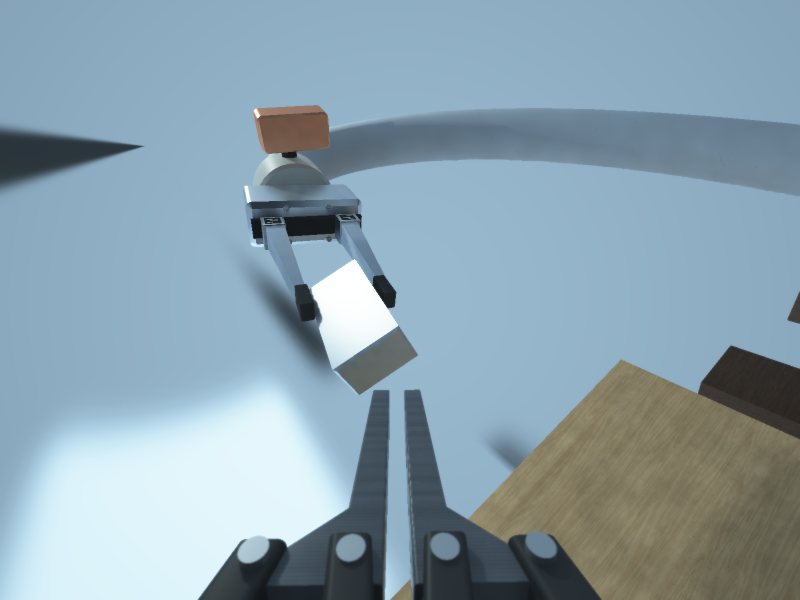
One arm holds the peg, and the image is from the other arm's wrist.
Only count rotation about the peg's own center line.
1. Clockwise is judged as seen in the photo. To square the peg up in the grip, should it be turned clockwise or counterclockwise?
clockwise

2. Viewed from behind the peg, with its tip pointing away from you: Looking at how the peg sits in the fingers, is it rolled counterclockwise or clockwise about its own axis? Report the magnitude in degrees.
32° clockwise

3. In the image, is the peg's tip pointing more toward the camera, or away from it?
toward

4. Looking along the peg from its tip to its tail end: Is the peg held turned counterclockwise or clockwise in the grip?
counterclockwise
